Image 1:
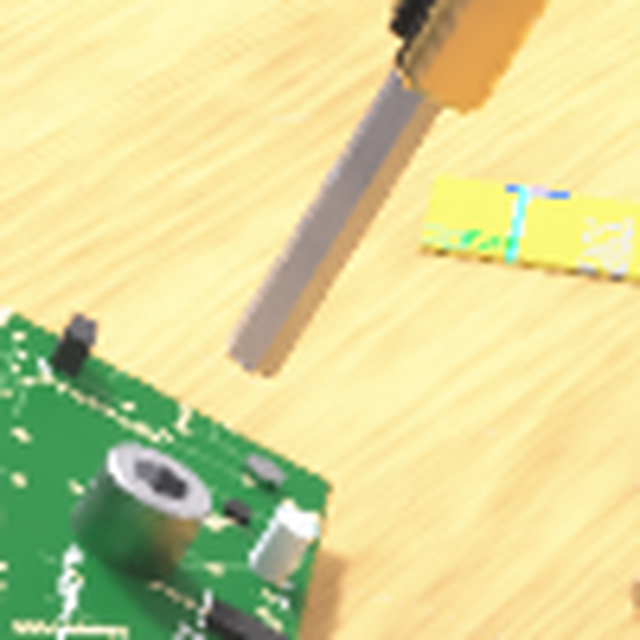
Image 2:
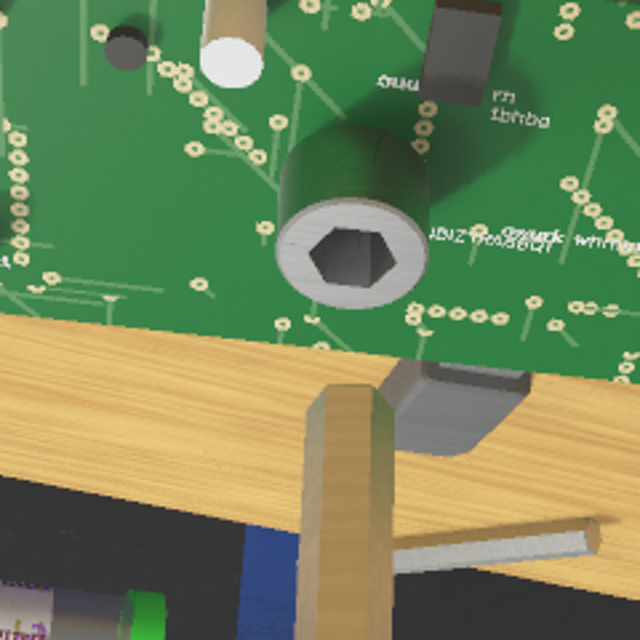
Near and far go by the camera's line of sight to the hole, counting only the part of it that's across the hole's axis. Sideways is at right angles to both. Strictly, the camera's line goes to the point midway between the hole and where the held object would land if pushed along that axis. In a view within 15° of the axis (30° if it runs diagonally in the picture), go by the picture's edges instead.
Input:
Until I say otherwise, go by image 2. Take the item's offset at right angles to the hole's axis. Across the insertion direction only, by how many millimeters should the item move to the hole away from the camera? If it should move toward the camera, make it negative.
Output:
+1.5 mm
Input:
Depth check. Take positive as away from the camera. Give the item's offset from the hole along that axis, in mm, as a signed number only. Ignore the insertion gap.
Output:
-1.5
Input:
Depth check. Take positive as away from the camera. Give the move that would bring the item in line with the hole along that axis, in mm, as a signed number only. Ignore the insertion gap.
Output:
+1.5
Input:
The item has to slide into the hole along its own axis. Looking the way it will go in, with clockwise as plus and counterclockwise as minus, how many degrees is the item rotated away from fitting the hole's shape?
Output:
-9°
